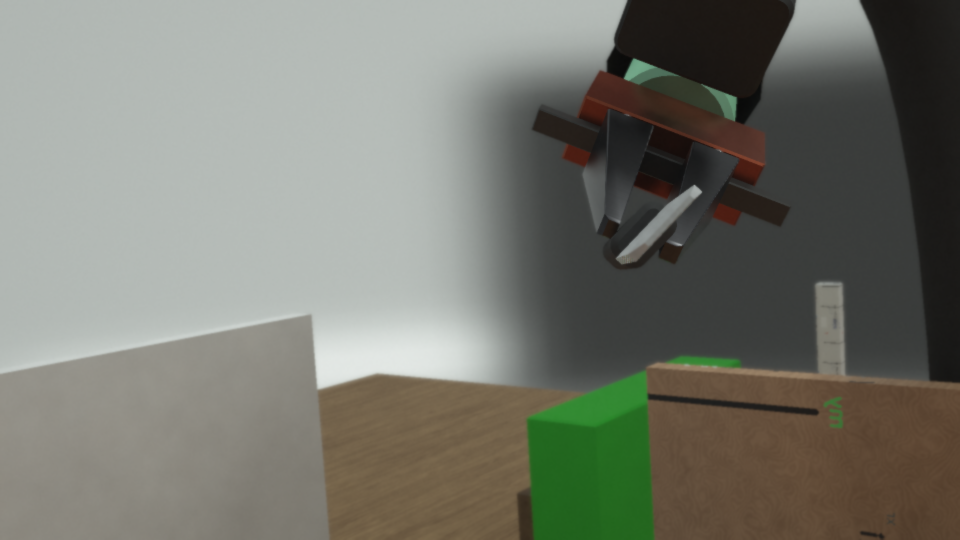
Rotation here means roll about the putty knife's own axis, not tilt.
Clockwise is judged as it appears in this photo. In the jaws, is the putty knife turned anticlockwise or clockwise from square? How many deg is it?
21.3° clockwise
